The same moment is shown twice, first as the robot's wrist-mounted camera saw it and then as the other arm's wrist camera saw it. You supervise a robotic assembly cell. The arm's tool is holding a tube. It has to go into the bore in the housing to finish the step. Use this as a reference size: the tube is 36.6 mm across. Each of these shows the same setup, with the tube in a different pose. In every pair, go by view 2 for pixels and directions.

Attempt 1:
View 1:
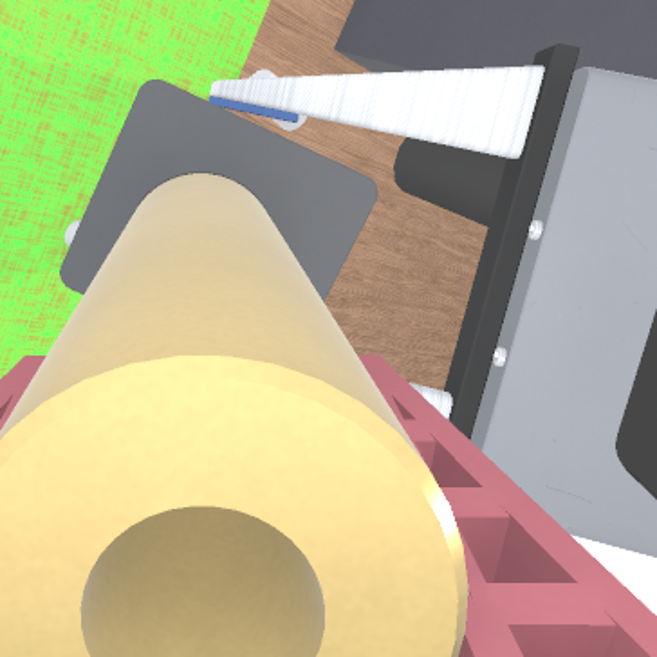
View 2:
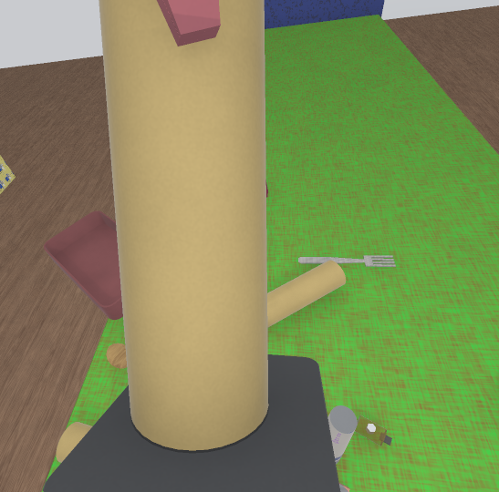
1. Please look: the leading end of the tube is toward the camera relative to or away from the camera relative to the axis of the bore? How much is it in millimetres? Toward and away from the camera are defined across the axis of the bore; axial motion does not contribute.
0.0 mm

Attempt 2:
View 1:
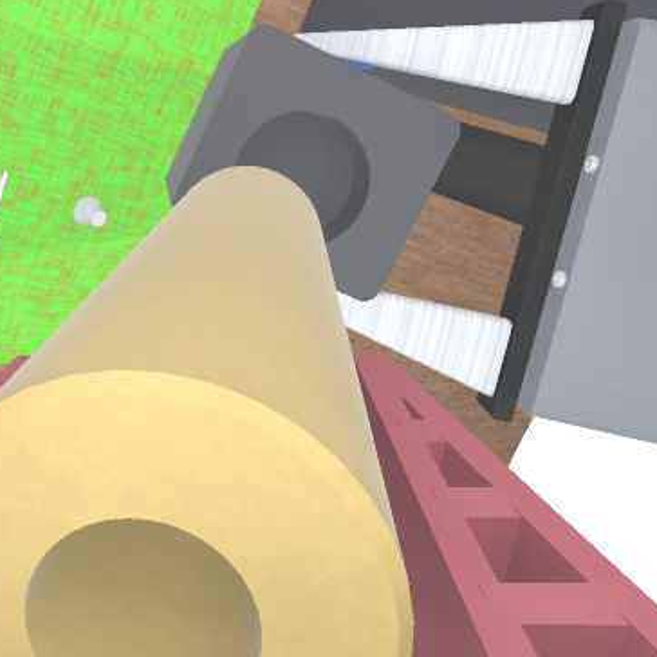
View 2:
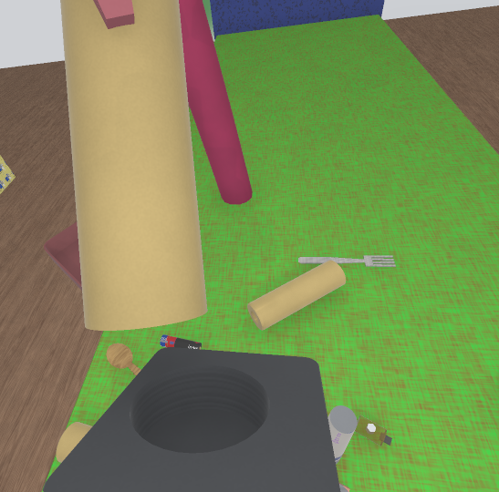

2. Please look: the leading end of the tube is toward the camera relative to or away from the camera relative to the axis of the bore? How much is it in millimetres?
17.0 mm away
